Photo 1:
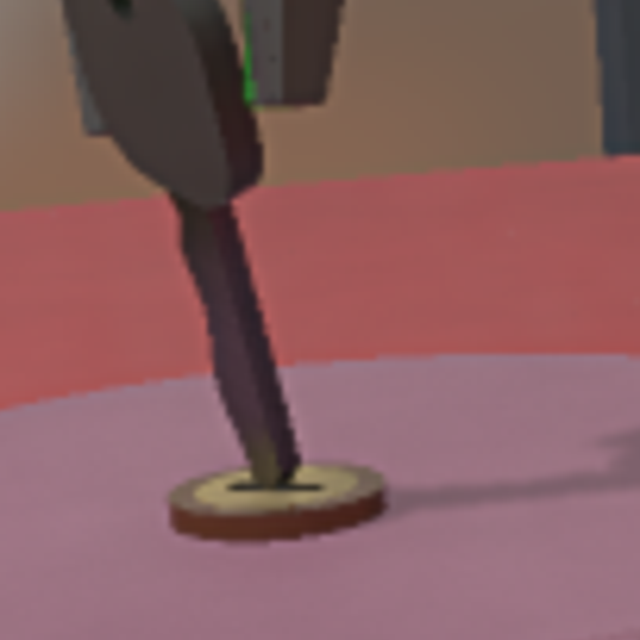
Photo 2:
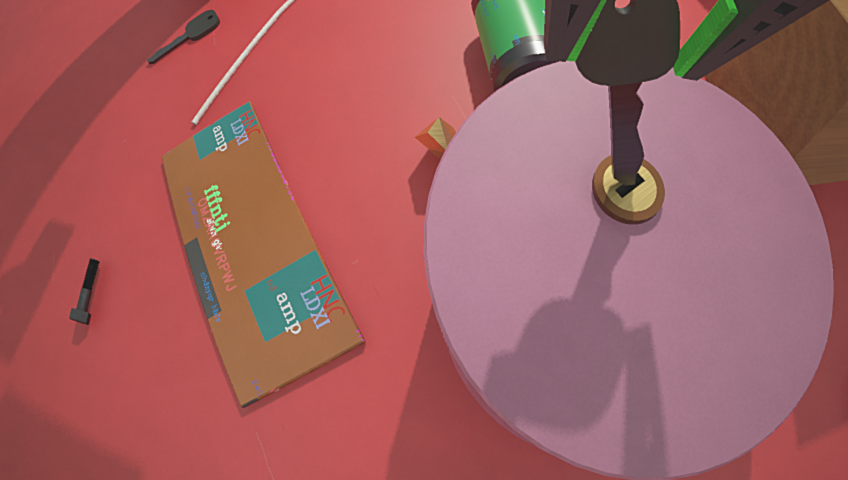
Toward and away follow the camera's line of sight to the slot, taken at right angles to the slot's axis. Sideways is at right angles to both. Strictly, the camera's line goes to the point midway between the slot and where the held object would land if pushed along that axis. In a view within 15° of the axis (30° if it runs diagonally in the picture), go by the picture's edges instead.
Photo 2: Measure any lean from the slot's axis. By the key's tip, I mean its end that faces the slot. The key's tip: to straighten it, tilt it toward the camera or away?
Away, by 6°.
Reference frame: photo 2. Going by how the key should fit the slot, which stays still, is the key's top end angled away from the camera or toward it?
The top end is angled 6 degrees away from the camera.
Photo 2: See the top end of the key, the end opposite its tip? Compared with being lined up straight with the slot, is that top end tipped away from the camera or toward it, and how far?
Away from the camera, 6 degrees.
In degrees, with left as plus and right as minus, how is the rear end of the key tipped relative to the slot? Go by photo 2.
+21°
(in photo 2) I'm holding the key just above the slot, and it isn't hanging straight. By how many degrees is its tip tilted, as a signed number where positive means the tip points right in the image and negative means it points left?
21°
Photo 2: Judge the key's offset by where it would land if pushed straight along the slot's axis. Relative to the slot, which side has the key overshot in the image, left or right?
Left
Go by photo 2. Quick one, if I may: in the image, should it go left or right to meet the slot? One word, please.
right
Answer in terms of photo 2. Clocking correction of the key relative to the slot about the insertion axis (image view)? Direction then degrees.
CCW 34 deg
